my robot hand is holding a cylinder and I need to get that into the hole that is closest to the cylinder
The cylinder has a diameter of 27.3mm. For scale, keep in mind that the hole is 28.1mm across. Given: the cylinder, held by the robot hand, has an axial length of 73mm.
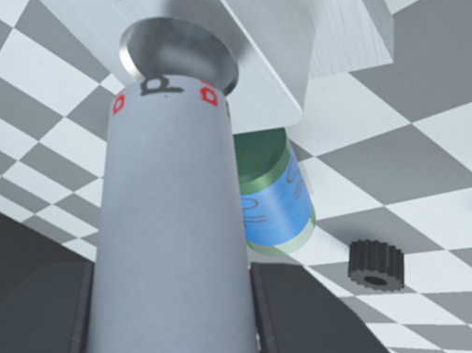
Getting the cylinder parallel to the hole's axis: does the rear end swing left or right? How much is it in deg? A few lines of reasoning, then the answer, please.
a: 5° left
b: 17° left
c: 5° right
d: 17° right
Tip at (169, 114)
30 mm back along its center line: (171, 245)
If it were straight, that would be at (121, 238)
The difference has a component of 48.3 px right
At about 5.37 px/mm, that's 48.3 / 5.37 = 9.0 mm
Its rear end leans asin(9.0 / 30) = 17° that way, so its tip points left
Answer: b

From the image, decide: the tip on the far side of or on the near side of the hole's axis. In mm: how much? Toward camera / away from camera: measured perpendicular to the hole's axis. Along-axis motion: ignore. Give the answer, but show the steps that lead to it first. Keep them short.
Tip at (169, 114), hole at (177, 64)
Gap along the axis ≈ 14.3 mm
Pushed straight in, it lands at (187, 69)
Its miss has a component of 1.0 px to the far side
Scale that way ≈ 2.55 px/mm
Offset = 1.0 / 2.55 = 0.4 mm
Answer: 0.4 mm to the far side

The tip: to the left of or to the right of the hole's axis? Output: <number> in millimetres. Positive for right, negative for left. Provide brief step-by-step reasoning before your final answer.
Tip at (169, 114), hole at (177, 64)
Gap along the axis ≈ 14.3 mm
Pushed straight in, it lands at (187, 69)
Its miss has a component of 10.8 px right
Scale that way ≈ 4.04 px/mm
Offset = 10.8 / 4.04 = 2.7 mm
Answer: 2.7

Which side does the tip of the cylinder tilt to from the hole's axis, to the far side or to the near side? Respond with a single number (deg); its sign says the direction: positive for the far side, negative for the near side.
5
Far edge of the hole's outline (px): (165, 94)
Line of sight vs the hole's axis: 51°
